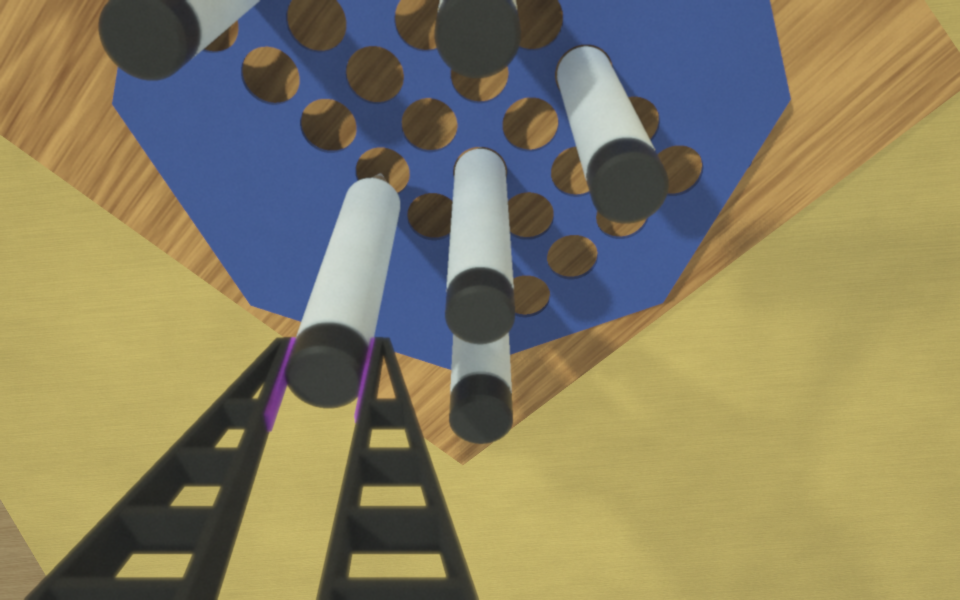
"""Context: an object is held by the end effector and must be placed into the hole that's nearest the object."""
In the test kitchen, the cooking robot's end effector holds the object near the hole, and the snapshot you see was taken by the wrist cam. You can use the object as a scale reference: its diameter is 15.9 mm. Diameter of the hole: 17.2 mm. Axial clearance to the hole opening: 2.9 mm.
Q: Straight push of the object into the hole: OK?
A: Yes. It's lined up and straight, so push it straight in.

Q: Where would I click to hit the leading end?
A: [380, 175]

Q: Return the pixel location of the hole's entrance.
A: [382, 173]

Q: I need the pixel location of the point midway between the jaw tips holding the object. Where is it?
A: [334, 344]

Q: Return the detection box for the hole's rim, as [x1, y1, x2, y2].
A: [355, 147, 409, 197]

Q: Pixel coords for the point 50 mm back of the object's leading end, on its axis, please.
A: [359, 252]

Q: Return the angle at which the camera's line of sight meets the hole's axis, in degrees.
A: 24°

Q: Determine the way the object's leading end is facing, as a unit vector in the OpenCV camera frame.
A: [0.00, -0.53, 0.85]

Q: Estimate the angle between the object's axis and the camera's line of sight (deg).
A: 24°

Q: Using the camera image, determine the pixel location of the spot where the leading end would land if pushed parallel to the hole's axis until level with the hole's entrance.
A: [381, 172]

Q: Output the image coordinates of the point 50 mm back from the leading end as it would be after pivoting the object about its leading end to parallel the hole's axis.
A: [359, 252]
